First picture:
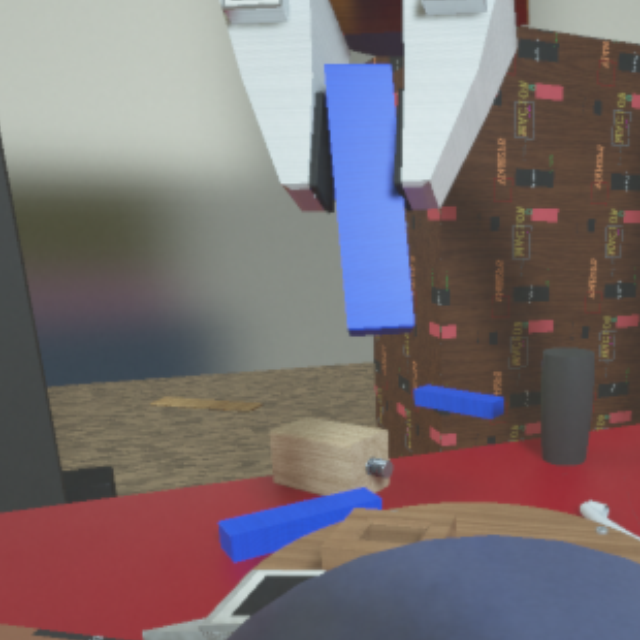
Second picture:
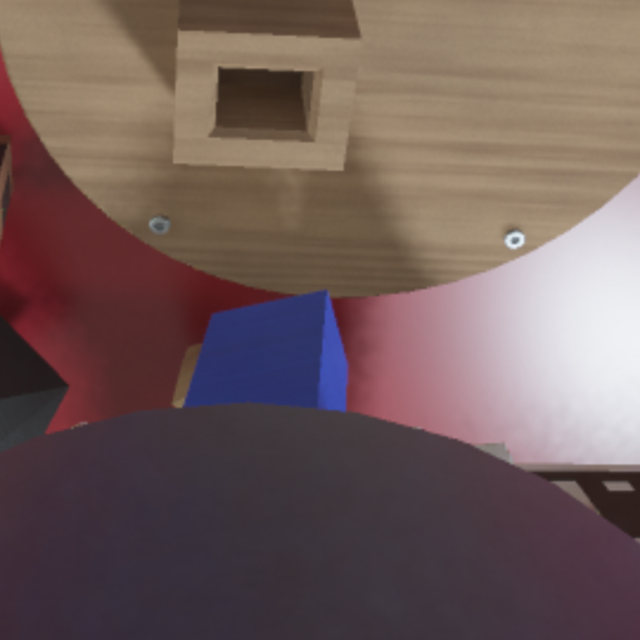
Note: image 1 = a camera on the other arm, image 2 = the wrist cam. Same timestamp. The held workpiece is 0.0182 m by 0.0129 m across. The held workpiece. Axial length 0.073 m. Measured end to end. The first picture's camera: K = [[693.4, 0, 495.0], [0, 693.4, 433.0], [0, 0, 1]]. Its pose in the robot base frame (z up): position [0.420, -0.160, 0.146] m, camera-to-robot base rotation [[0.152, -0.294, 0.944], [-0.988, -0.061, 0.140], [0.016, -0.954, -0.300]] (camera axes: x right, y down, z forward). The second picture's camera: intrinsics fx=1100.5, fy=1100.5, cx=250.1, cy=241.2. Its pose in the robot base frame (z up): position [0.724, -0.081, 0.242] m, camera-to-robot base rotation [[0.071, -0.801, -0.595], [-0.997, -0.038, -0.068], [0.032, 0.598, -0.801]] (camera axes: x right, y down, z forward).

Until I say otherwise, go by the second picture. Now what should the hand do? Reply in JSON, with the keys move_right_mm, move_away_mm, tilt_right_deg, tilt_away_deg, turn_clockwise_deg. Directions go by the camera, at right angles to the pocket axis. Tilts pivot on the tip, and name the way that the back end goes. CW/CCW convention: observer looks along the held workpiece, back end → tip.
{"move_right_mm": 0.6, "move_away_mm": -4.9, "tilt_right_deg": 6, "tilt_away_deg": 17, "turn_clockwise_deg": 20}
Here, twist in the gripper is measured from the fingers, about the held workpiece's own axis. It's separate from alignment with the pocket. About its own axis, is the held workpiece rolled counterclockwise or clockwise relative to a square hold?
Counterclockwise
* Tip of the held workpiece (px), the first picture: x=381, y=332
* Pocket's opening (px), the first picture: x=391, y=530
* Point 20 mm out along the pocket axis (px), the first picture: x=390, y=471
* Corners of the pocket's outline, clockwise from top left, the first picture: x=370, y=519, x=426, y=523, x=415, y=542, x=356, y=537
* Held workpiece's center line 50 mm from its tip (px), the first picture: x=365, y=156
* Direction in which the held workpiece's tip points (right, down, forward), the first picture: [0.09, 1.00, 0.01]
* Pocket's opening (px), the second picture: x=264, y=103
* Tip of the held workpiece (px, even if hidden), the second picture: x=280, y=337
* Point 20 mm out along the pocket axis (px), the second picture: x=268, y=157
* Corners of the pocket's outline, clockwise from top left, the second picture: x=218, y=70, x=315, y=75, x=308, y=135, x=214, y=131
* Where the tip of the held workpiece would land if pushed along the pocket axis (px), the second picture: x=263, y=125
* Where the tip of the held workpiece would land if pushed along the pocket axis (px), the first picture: x=387, y=537
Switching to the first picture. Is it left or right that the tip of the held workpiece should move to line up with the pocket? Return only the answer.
Right
